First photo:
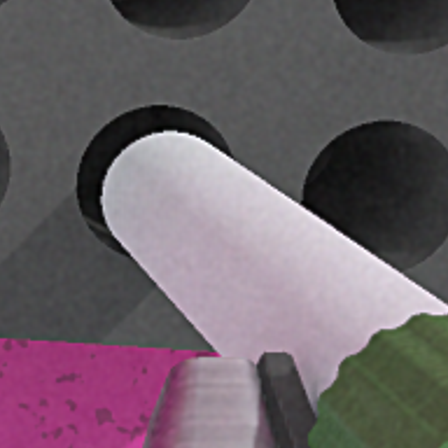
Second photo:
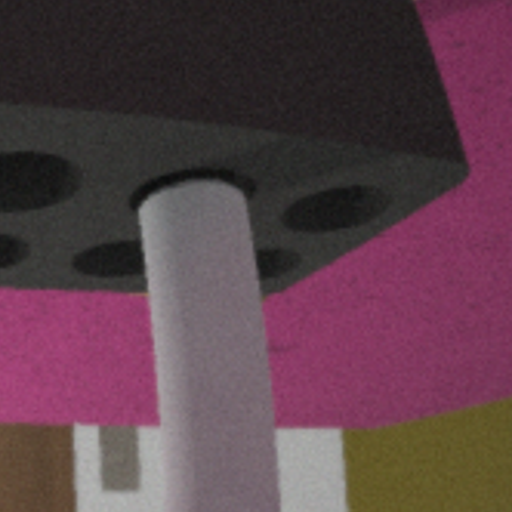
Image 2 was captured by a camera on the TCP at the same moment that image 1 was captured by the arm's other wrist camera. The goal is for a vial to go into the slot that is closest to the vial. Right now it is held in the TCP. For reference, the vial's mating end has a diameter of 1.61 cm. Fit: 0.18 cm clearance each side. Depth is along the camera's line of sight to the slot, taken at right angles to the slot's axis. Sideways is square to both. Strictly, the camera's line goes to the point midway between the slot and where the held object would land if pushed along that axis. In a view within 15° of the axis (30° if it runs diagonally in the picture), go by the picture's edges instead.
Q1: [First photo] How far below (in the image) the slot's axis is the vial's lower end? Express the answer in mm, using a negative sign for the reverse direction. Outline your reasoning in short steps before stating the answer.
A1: Tip at [165, 194], slot at [156, 183]
Gap along the axis ≈ 1.1 mm
Pushed straight in, it lands at [162, 191]
Its miss has a component of 8.0 px down in the image
Scale that way ≈ 7.89 px/mm
Offset = 8.0 / 7.89 = 1.0 mm
=> +1.0

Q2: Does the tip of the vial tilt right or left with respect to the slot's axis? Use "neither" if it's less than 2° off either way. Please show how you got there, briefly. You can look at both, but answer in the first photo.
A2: Tip at [165, 194]
50 mm back along its center line: [369, 373]
If it were straight, that would be at [370, 374]
The difference has a component of 0.9 px left
At about 12.37 px/mm, that's 0.9 / 12.37 = 0.1 mm
Its rear end leans asin(0.1 / 50) = 0° that way
=> neither

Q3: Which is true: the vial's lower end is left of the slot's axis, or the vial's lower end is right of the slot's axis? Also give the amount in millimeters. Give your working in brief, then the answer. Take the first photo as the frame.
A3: Tip at [165, 194], slot at [156, 183]
Gap along the axis ≈ 1.1 mm
Pushed straight in, it lands at [162, 191]
Its miss has a component of 6.4 px right
Scale that way ≈ 8.12 px/mm
Offset = 6.4 / 8.12 = 0.8 mm
=> Right, 0.8 mm

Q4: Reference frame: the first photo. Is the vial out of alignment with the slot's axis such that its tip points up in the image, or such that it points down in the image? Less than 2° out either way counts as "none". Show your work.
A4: Tip at [165, 194]
50 mm back along its center line: [369, 373]
If it were straight, that would be at [370, 374]
The difference has a component of 1.2 px up in the image
At about 11.79 px/mm, that's 1.2 / 11.79 = 0.1 mm
Its rear end leans asin(0.1 / 50) = 0° that way
=> none
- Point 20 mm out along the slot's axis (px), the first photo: [217, 236]
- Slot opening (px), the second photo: [192, 196]
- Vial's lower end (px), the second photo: [191, 200]
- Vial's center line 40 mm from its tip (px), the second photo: [221, 476]
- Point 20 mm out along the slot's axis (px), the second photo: [210, 326]
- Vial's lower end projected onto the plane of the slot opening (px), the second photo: [190, 193]
